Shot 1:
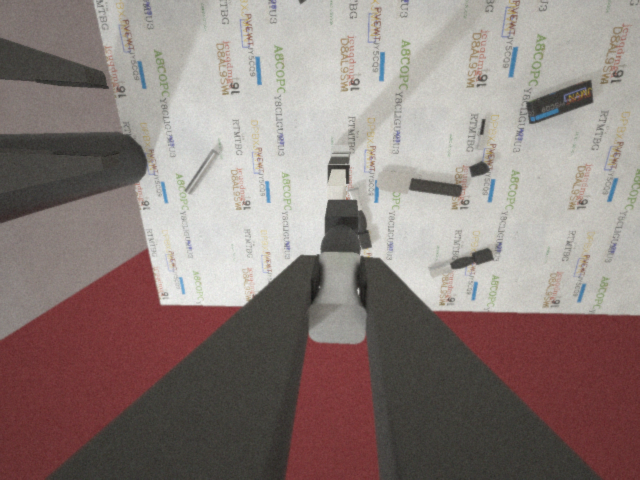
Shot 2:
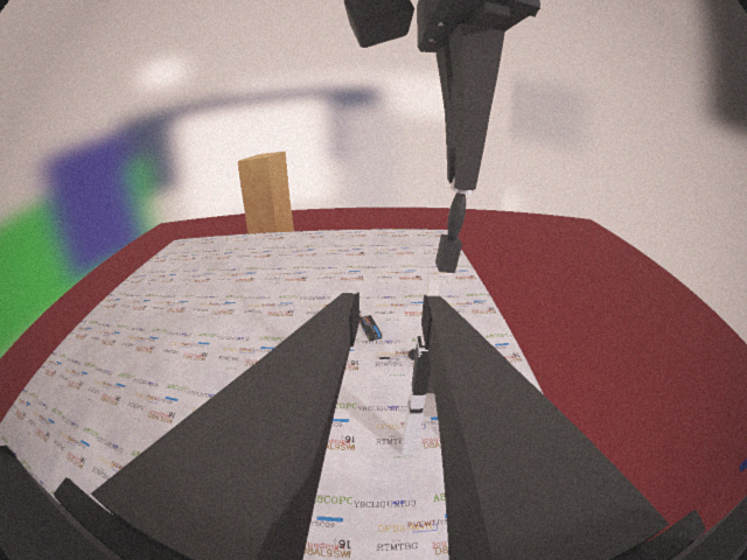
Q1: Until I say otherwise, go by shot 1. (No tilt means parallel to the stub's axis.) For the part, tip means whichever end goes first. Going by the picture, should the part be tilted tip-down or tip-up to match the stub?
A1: tip-down
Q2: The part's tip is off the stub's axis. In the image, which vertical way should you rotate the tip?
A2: Down
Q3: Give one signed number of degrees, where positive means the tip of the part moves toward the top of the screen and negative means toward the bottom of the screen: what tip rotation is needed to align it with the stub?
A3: -6
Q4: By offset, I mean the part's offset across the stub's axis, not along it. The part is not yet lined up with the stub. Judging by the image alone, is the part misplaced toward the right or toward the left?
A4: Toward the right
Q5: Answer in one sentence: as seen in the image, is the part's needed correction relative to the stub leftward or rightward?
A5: Its needed correction is leftward.
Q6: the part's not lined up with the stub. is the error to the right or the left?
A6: to the right
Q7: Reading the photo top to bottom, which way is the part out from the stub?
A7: Toward the bottom
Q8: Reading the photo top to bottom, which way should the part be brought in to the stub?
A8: Toward the top
